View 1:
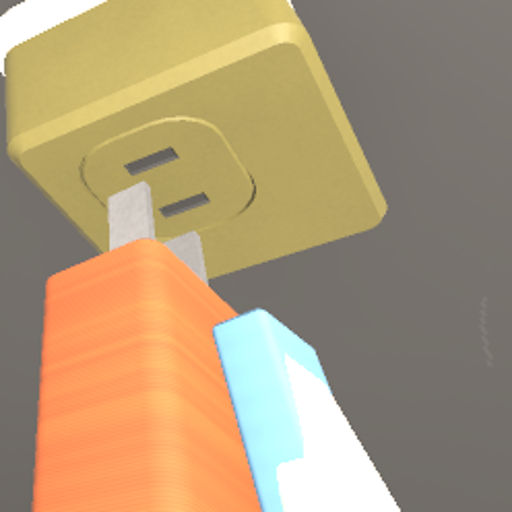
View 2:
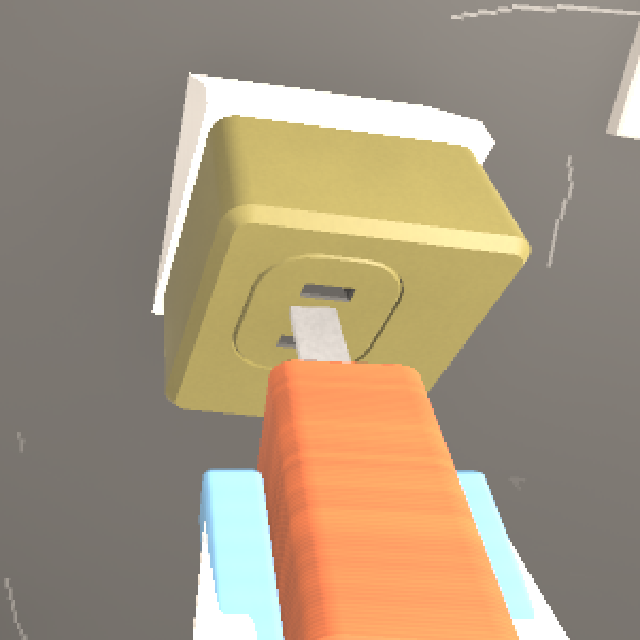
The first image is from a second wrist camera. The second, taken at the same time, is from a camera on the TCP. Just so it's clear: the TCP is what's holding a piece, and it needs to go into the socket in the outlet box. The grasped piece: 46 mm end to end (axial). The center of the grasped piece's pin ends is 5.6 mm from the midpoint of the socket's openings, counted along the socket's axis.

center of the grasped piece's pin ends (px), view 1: [154, 214]
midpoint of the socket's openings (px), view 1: [168, 184]
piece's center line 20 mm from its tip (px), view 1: [167, 342]
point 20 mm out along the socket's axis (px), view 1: [201, 306]
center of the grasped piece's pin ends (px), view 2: [307, 341]
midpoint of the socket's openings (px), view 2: [314, 318]
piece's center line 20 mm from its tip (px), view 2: [333, 467]
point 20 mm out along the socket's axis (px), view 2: [344, 444]
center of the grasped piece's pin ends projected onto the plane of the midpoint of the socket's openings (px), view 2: [300, 309]
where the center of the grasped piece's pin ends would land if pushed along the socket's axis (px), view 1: [146, 184]
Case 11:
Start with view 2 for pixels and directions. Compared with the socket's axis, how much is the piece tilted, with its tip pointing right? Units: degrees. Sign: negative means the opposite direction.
0.4
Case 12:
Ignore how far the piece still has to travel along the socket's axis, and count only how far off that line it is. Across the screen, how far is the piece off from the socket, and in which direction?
1.8 mm to the left
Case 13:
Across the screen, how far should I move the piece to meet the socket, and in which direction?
1.8 mm to the right
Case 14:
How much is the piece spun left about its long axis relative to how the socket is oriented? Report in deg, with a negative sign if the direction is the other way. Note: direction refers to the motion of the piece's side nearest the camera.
9.6
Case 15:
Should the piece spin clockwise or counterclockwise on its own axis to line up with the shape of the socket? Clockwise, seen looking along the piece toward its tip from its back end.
clockwise
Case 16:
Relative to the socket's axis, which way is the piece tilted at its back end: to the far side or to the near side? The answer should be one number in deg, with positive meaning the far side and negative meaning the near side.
-8.4
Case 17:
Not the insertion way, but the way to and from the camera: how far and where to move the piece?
2.8 mm farther from the camera
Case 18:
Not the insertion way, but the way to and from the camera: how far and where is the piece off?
2.8 mm too close to the camera
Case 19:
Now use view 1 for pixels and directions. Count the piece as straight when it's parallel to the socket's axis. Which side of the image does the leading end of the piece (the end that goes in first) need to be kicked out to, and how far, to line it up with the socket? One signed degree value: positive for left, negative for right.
5.8°
